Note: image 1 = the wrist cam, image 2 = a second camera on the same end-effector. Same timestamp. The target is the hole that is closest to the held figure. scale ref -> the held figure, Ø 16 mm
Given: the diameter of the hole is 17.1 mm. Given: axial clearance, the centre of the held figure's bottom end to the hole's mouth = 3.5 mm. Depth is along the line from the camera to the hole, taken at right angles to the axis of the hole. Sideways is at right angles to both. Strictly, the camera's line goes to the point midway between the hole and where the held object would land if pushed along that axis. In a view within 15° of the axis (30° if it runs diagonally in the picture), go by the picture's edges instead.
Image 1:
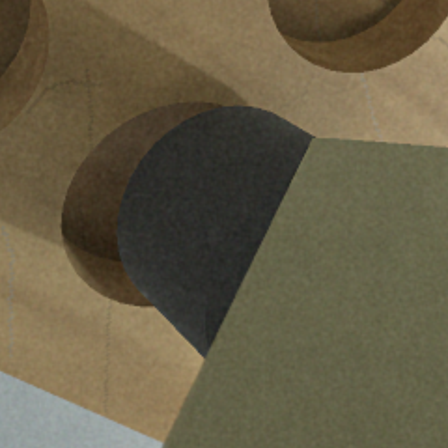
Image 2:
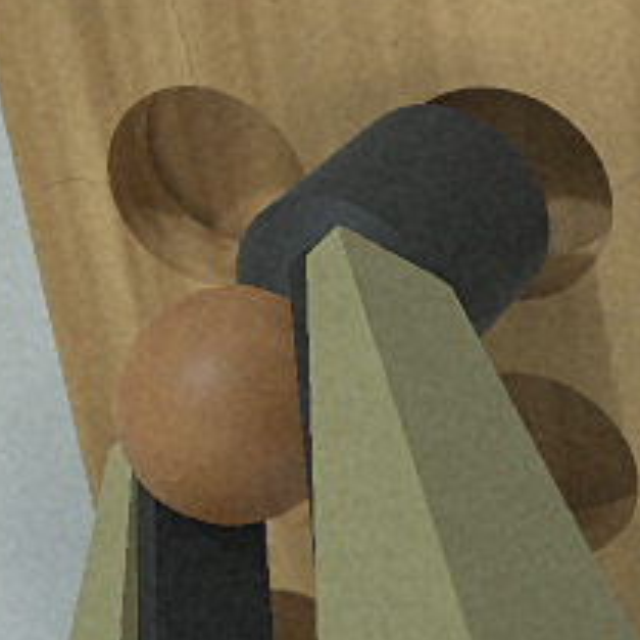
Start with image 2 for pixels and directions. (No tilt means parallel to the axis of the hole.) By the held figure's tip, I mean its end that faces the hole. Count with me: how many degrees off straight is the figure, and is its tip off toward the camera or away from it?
5 degrees, toward the camera.
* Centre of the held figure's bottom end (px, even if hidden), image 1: (220, 208)
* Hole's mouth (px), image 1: (177, 206)
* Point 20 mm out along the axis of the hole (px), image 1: (269, 353)
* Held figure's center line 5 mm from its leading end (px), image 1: (250, 231)
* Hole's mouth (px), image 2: (495, 196)
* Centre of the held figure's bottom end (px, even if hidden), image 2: (448, 205)
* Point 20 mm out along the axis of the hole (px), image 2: (404, 332)
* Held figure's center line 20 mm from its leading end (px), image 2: (304, 339)
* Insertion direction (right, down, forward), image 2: [0.39, -0.44, 0.81]
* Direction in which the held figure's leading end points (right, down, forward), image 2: [0.53, -0.43, 0.73]
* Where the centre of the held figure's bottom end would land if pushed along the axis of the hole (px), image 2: (463, 184)
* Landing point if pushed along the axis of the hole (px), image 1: (206, 187)

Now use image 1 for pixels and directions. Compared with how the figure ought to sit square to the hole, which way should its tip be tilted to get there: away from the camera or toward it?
Toward it

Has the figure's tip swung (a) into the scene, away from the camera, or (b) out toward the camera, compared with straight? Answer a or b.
a
